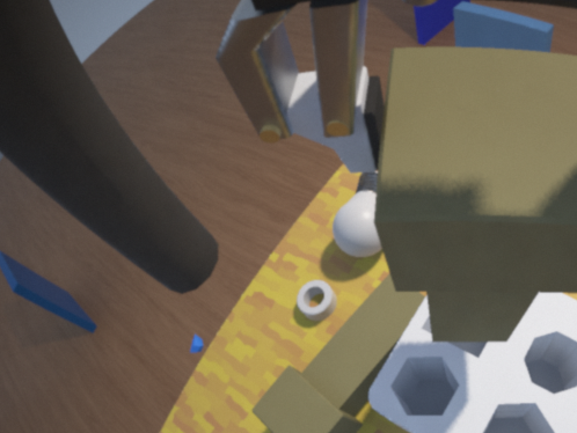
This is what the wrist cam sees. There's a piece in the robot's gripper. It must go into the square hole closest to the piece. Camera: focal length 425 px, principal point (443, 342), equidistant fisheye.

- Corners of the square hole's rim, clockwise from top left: (452, 276), (508, 303), (478, 358), (421, 328)
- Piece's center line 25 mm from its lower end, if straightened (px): (469, 287)
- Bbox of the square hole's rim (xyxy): [421, 276, 508, 358]
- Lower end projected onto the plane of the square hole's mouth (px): (469, 332)
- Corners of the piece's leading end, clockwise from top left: (432, 272), (504, 272), (506, 342), (432, 341)
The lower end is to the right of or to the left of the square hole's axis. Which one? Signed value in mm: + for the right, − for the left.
2.6
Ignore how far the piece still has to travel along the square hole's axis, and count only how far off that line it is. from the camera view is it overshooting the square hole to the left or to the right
to the right
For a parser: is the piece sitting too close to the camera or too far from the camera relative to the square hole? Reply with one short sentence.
It is too close to the camera.
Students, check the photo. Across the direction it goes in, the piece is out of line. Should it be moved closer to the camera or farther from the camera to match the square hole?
Farther
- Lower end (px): (469, 306)
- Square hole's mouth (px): (465, 315)
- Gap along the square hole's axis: 44.4 mm
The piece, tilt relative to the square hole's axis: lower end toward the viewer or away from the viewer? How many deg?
5 deg away
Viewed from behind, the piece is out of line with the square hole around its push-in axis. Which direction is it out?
Counterclockwise
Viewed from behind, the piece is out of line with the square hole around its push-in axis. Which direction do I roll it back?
Clockwise
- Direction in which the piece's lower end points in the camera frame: [0.00, 0.22, 0.98]
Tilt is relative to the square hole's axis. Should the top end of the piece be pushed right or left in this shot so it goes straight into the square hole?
Left.
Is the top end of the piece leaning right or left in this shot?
Right.
